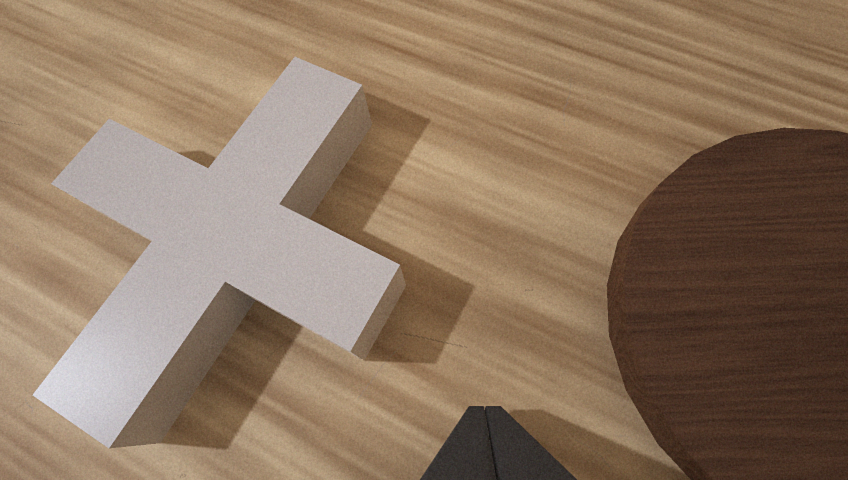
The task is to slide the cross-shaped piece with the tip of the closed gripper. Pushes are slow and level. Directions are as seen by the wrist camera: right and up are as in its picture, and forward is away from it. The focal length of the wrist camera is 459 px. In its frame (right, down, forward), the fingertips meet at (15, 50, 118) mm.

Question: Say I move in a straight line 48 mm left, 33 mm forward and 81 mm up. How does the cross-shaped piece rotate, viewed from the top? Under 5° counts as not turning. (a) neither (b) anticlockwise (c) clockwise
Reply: b
